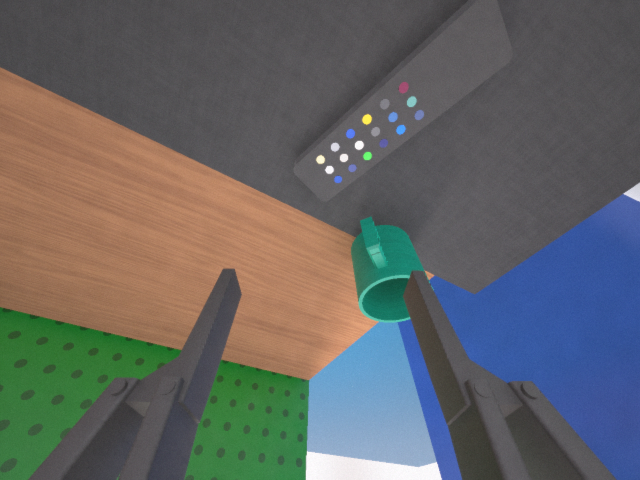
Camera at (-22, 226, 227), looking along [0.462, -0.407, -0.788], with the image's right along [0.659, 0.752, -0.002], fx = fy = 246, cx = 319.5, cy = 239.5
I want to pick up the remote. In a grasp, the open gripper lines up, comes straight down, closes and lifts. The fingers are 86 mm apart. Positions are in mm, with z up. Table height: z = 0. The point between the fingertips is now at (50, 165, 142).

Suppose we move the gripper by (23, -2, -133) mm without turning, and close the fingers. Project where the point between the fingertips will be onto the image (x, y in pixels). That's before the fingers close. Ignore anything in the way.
(335, 194)

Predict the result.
It slips out as the fingers close.
